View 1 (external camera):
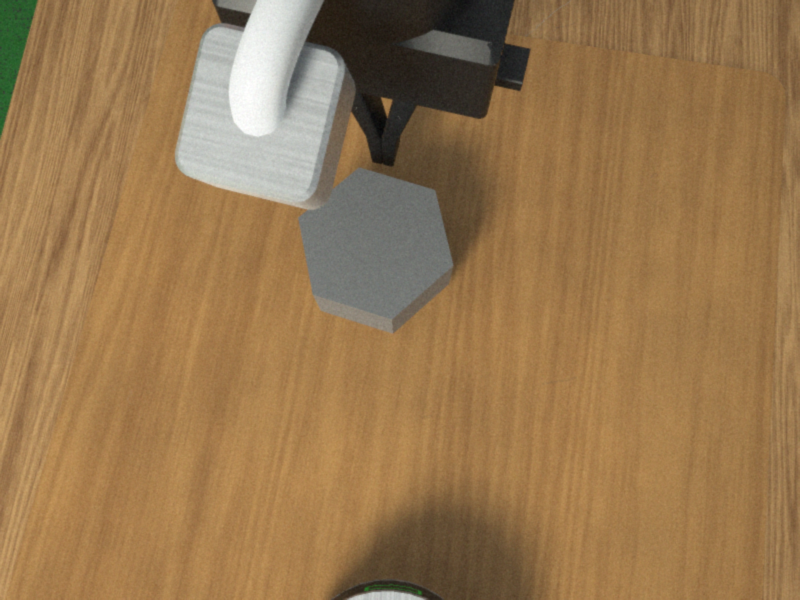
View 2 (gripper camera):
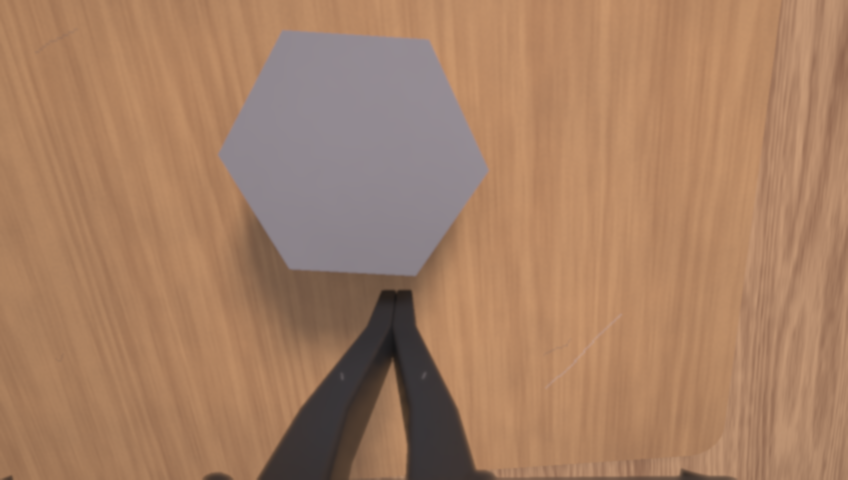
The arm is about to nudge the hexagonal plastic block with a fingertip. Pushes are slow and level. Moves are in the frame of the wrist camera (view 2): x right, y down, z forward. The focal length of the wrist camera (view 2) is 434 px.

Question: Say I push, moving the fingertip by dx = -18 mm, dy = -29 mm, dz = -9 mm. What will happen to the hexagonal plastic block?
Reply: It slides, and turns clockwise by about 10° (seen from above).
